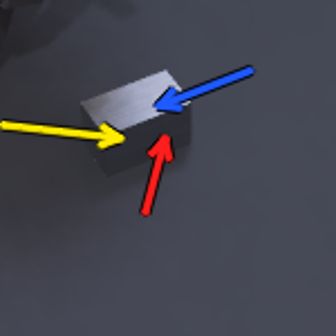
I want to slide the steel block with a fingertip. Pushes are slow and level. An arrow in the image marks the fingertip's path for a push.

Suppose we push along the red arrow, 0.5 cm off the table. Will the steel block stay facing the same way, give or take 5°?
No.
